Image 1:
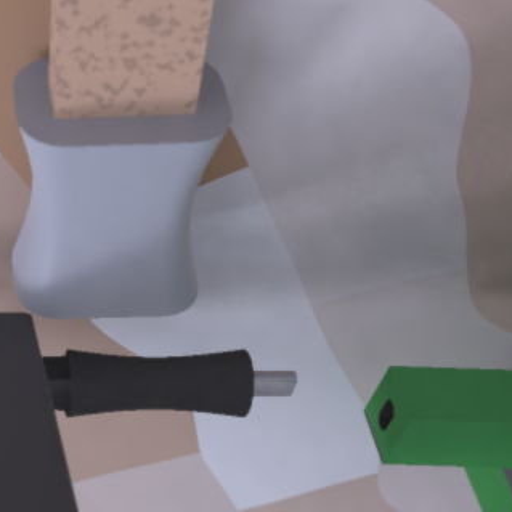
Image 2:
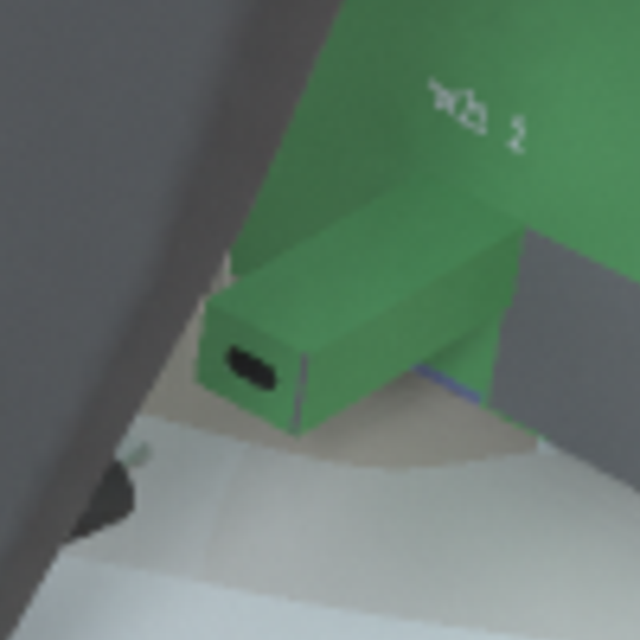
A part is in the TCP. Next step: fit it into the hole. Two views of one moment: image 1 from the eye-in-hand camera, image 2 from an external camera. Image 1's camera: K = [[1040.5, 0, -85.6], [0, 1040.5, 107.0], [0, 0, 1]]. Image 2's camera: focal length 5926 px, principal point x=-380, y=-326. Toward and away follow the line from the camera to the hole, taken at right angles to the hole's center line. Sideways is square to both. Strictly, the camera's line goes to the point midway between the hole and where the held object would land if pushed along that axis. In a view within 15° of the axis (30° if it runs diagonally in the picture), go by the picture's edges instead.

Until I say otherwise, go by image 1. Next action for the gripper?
Move the part 3.0 mm toward the bottom of the picture. Then push it straight in.
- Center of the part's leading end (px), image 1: x=292, y=383
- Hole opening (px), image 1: x=386, y=415
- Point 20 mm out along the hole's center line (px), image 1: x=204, y=409
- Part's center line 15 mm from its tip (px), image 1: x=156, y=383
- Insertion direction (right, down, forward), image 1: [1.00, 0.04, 0.02]
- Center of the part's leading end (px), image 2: x=130, y=443
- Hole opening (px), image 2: x=251, y=369
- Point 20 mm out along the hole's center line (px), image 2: x=63, y=482
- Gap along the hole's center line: 10.2 mm
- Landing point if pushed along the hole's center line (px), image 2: x=224, y=386
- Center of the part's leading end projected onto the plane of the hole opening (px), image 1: x=384, y=386
